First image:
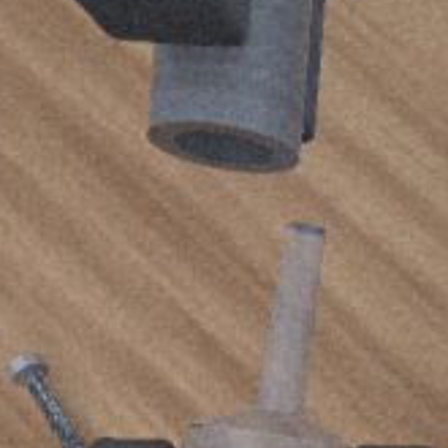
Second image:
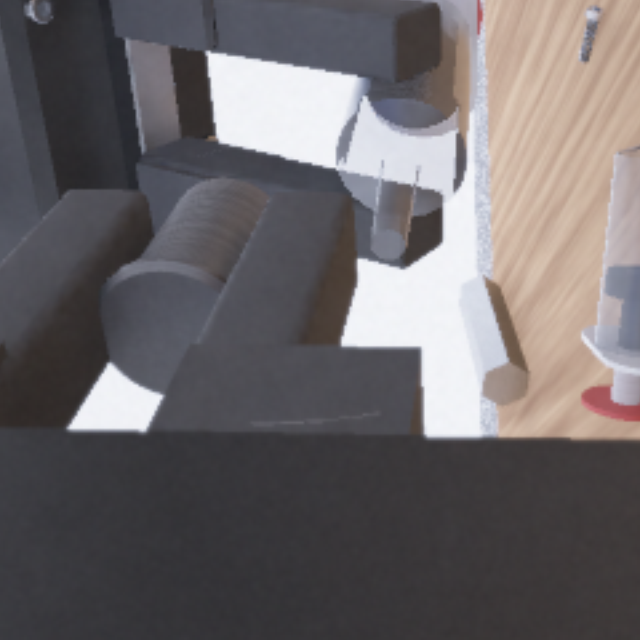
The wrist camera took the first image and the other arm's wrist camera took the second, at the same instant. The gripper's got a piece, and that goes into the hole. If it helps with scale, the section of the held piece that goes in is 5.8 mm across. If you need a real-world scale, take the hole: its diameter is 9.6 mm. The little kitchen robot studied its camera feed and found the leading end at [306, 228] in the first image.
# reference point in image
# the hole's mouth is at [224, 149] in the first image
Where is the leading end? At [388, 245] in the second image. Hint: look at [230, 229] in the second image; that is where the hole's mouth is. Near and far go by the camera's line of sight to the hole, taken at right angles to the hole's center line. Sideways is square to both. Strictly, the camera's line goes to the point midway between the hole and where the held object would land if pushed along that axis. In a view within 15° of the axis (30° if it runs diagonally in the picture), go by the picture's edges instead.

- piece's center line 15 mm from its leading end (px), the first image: [286, 354]
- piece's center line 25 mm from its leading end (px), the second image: [401, 159]
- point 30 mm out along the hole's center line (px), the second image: [279, 142]
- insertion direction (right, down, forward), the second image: [-0.03, 0.48, -0.88]
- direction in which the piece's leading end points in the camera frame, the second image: [-0.01, 0.54, -0.84]
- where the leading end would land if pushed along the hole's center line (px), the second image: [386, 253]
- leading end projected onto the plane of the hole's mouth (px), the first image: [307, 209]
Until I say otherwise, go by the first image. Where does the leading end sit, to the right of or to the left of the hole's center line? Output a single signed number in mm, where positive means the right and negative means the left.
+8.9
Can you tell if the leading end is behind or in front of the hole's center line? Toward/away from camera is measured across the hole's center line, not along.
behind
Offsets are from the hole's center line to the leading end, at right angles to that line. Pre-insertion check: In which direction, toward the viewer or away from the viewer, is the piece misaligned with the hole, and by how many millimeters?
Away from the viewer, 17.9 mm
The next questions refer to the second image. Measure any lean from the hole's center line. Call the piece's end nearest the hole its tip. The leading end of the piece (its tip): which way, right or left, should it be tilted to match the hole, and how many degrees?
Left, 3°
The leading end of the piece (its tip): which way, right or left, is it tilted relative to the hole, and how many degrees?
Right, 3°
